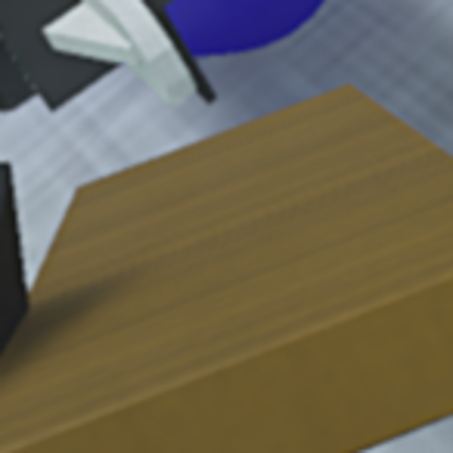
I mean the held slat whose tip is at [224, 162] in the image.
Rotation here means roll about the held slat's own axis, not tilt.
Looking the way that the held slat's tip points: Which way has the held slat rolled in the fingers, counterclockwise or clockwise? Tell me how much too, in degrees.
20 deg counterclockwise
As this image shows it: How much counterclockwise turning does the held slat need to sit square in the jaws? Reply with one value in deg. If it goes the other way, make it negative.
-20
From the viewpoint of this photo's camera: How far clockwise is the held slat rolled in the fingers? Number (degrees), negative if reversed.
-20
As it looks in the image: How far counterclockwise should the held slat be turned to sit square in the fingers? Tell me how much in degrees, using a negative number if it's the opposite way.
-20
